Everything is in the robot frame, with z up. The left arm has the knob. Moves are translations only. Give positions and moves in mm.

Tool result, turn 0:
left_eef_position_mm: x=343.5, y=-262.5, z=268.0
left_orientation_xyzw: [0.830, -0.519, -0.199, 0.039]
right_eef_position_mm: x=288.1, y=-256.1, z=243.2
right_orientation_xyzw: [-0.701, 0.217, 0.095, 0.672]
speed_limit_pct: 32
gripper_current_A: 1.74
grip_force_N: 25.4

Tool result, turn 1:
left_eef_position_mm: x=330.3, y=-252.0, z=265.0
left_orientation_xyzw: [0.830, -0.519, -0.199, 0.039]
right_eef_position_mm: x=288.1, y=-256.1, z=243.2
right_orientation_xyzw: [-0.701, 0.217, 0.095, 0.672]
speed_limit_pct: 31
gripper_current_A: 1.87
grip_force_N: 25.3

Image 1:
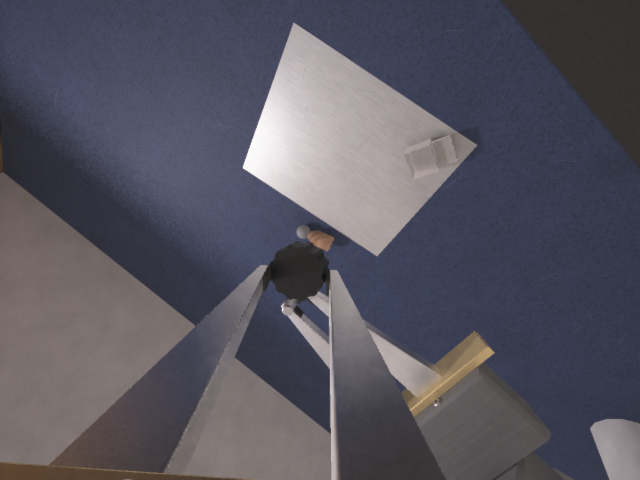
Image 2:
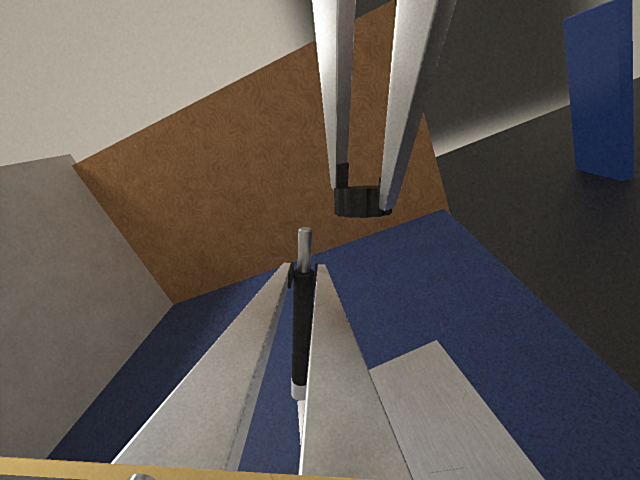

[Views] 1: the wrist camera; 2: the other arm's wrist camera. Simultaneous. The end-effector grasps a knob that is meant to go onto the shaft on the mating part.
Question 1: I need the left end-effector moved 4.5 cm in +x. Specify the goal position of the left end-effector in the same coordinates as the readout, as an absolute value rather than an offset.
x=375.3, y=-252.0, z=265.0
